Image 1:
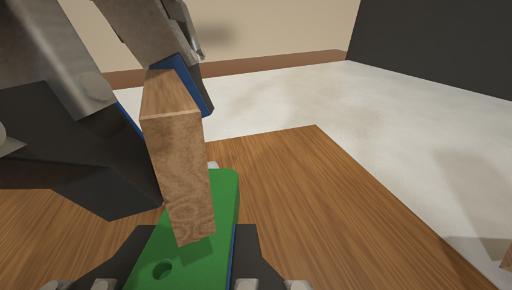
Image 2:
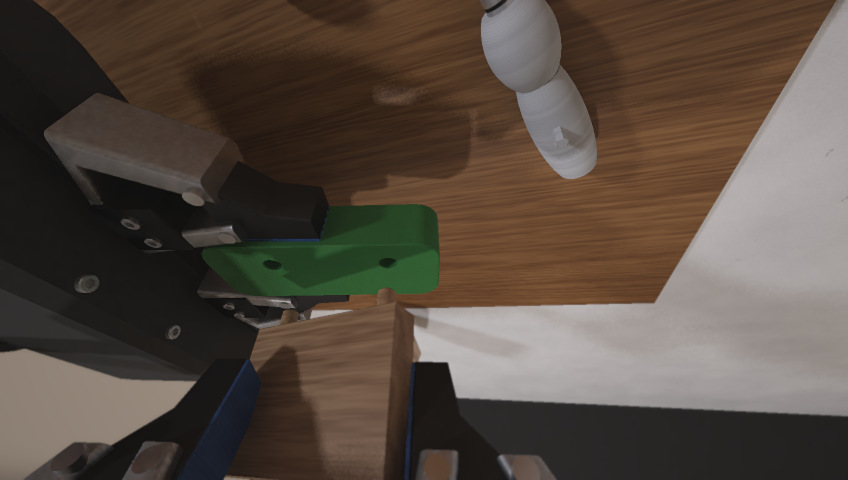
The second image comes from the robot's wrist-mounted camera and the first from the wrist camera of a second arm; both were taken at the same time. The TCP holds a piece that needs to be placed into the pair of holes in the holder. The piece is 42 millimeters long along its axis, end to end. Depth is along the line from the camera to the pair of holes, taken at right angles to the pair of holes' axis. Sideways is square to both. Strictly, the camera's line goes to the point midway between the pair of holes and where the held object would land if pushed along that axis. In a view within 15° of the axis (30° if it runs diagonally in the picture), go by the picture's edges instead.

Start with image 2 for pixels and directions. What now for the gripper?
Swing the piece's tail end 3° toward the viewer, pivoting on its leading end. Turn it 26° clockwise, as seen from its tail end. Shift the piece 3.7 mm to the left and 2.4 mm toward the viewer. Then push it straight in.
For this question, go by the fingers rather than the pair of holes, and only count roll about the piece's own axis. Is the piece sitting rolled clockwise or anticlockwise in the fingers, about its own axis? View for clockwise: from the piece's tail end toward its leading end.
anticlockwise
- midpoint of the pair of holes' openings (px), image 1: (182, 219)
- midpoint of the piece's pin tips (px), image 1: (187, 194)
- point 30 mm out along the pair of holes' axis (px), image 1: (162, 156)
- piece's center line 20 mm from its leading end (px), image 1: (178, 150)
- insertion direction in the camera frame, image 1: [0.03, 0.88, 0.48]
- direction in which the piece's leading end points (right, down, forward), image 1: [-0.02, 0.86, 0.50]
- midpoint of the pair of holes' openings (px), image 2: (330, 264)
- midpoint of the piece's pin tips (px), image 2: (335, 301)
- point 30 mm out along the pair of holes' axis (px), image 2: (308, 365)
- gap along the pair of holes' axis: 10.9 mm
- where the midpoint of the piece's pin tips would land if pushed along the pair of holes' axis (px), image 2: (341, 270)
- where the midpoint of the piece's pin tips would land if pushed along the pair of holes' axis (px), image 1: (192, 214)
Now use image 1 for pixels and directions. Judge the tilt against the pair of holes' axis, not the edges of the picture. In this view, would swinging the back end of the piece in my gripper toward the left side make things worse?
No
